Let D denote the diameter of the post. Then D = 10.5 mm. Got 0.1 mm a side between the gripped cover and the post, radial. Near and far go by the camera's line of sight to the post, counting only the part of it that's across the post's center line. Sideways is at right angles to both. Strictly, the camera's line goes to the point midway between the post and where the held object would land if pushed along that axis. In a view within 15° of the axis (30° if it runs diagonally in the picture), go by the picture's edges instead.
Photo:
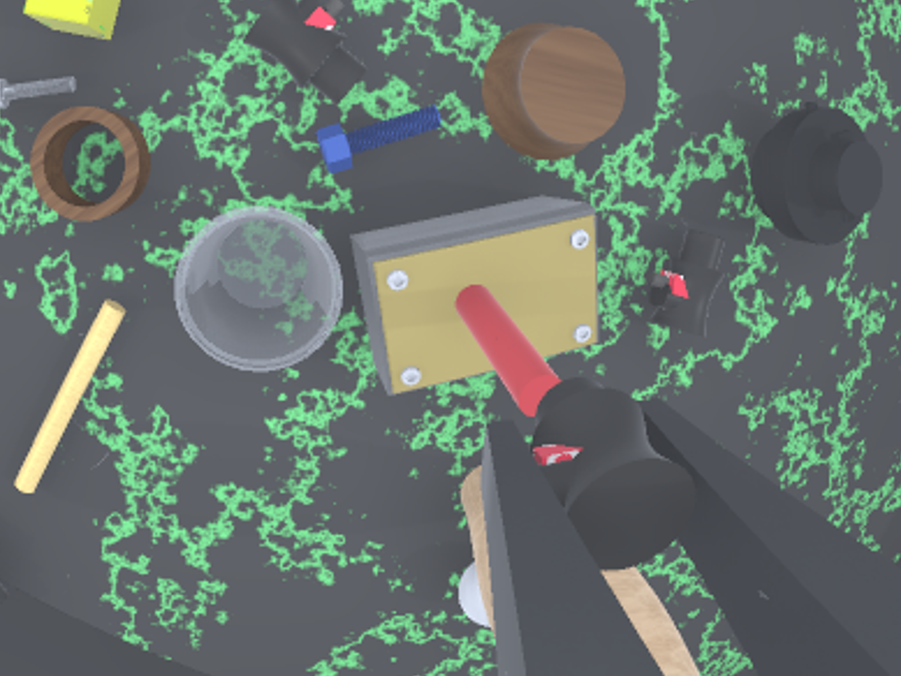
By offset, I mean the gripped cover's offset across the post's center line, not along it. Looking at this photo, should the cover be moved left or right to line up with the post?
It should be moved left.

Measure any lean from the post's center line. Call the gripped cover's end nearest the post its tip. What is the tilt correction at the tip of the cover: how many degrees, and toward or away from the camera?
8° toward the camera

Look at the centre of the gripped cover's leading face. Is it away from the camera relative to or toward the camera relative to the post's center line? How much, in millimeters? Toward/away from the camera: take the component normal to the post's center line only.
4.7 mm toward

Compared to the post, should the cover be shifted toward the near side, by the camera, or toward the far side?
Toward the far side, 4.7 mm.

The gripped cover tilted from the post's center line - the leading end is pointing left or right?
right
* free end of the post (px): [541, 396]
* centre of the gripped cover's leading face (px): [572, 410]
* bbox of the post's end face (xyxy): [518, 375, 563, 416]
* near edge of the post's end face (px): [530, 381]
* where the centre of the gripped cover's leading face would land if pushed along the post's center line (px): [543, 373]
